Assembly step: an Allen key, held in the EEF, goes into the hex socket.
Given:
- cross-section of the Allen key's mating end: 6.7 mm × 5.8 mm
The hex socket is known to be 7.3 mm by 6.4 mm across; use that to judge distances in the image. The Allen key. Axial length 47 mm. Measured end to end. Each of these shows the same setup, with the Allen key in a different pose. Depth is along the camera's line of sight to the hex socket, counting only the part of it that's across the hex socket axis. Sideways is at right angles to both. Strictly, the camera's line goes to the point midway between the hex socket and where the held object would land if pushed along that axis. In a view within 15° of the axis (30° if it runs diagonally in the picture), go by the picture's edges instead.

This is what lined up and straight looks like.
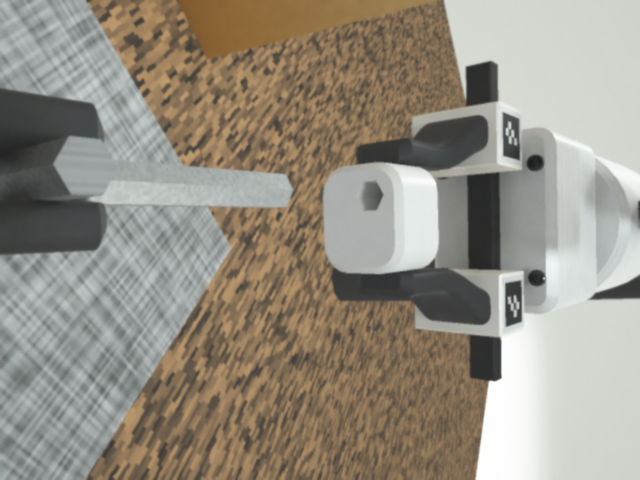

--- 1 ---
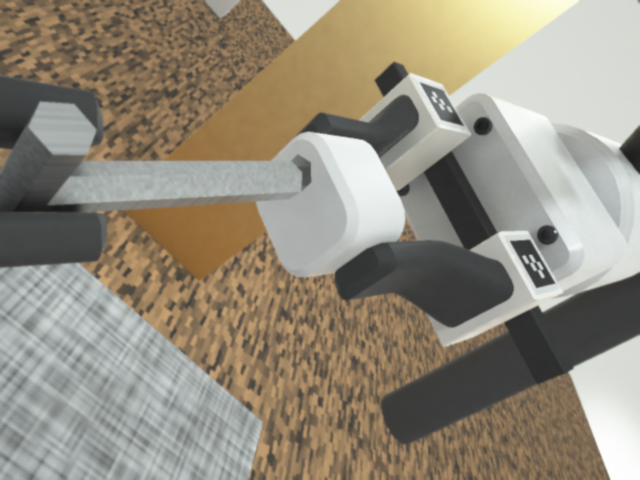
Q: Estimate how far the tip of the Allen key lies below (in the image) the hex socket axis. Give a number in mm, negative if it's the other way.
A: 1.2
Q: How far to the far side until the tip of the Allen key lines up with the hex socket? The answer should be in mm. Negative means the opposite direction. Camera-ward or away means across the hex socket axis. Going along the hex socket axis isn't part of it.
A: 3.3
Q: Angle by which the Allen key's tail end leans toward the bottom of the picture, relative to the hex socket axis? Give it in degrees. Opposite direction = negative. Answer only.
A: 4
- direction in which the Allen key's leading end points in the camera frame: [0.70, -0.10, 0.70]
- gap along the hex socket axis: 5.0 mm

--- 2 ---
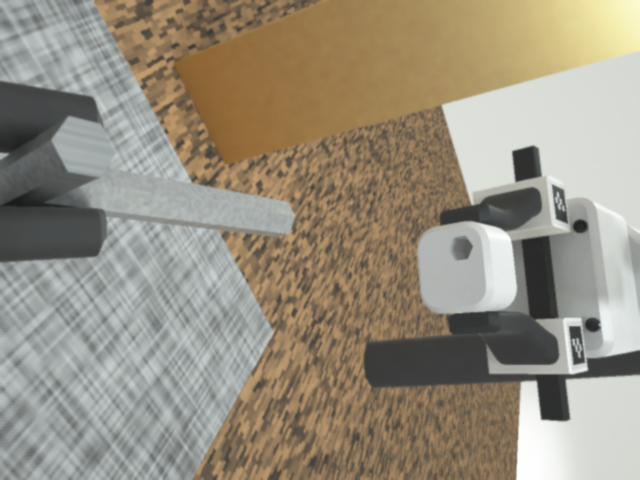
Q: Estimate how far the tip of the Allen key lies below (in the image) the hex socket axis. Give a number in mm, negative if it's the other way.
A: -0.3
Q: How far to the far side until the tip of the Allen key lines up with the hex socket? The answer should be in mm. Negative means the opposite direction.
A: -0.1
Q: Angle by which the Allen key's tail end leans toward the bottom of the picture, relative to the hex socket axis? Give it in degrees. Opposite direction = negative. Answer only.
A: 0
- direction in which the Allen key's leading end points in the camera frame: [0.66, 0.08, 0.75]
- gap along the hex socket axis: 67.0 mm

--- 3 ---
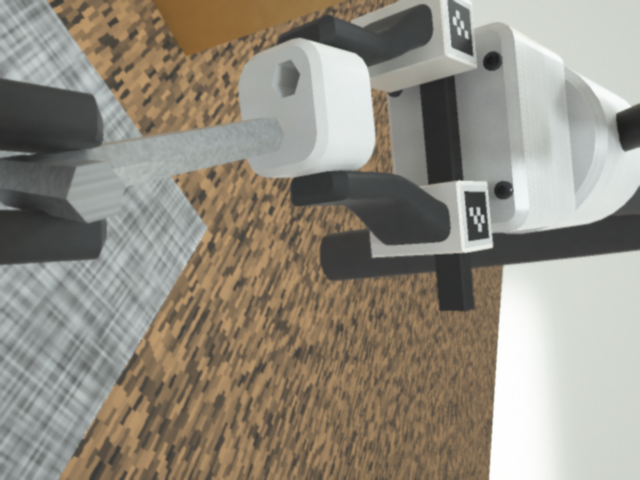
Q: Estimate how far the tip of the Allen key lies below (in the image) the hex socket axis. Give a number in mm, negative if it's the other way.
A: 9.8
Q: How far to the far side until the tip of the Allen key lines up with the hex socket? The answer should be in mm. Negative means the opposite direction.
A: 3.0
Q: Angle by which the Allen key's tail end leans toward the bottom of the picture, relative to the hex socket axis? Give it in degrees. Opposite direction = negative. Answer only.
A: 10
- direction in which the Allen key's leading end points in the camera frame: [0.61, -0.27, 0.75]
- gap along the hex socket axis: 4.9 mm

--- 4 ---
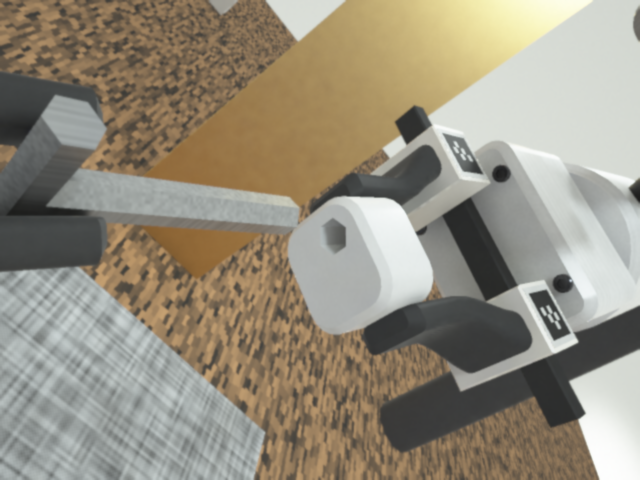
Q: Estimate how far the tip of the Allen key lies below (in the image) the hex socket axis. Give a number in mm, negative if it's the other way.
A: -4.0
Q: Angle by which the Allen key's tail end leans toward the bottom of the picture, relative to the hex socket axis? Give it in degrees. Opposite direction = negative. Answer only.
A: -5
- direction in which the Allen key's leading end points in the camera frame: [0.69, 0.04, 0.73]
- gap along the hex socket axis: 12.1 mm

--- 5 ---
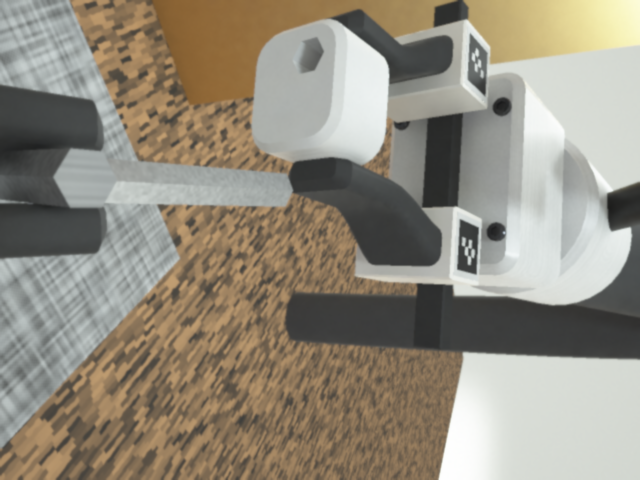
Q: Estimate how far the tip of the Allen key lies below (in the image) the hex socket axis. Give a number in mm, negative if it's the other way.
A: 23.7
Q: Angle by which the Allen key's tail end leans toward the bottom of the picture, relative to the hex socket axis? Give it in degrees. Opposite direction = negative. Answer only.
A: 10
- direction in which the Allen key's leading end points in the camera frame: [0.65, -0.03, 0.76]
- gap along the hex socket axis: 1.1 mm

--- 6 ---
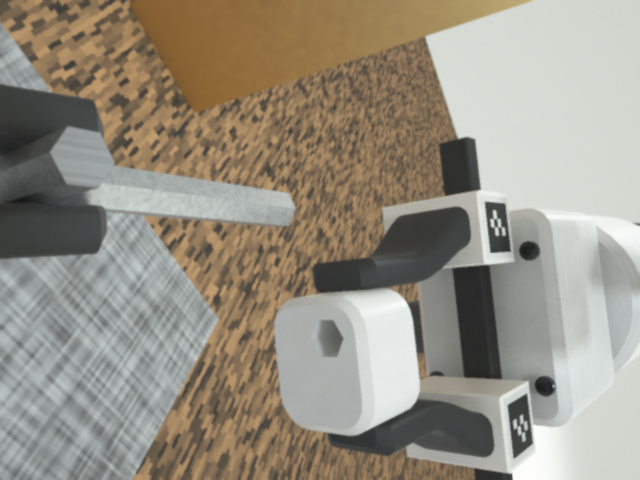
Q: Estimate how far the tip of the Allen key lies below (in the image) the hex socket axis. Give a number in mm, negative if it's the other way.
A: -23.2
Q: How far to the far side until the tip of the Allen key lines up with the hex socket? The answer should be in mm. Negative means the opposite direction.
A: -4.6
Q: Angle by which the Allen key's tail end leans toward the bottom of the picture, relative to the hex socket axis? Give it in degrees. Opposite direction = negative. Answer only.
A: -5
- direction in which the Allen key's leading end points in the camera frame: [0.66, 0.05, 0.75]
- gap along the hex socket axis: 2.4 mm

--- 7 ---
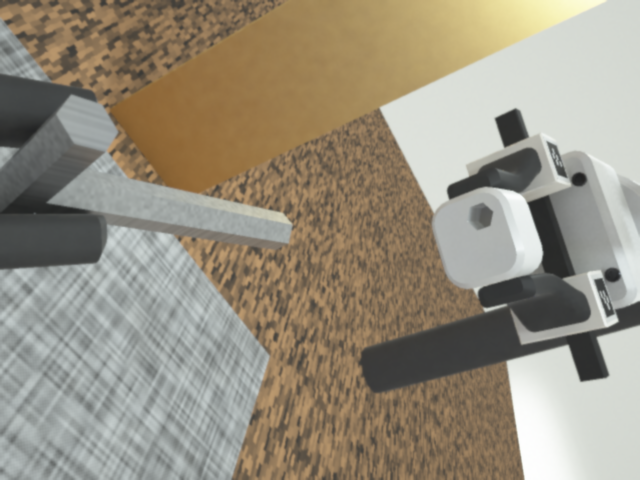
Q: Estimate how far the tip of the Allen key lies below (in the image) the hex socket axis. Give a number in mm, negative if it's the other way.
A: 4.4
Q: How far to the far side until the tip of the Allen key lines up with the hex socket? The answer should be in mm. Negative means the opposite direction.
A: -11.3
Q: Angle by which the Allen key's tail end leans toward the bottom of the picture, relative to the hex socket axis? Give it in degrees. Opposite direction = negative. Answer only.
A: -7
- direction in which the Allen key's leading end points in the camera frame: [0.65, 0.12, 0.75]
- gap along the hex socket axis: 63.4 mm
